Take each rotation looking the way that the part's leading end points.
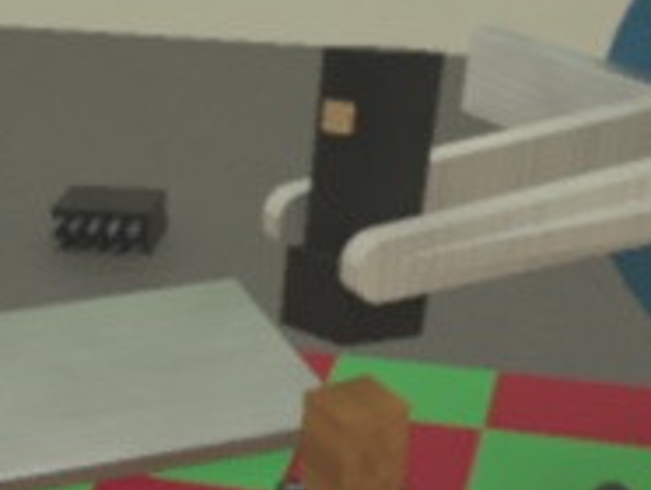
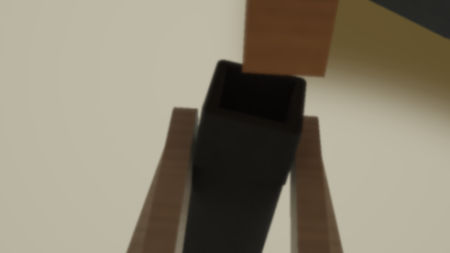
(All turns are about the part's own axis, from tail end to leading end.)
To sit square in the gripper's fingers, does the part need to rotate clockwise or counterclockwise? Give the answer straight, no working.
Clockwise

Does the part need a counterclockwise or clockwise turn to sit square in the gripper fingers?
Clockwise
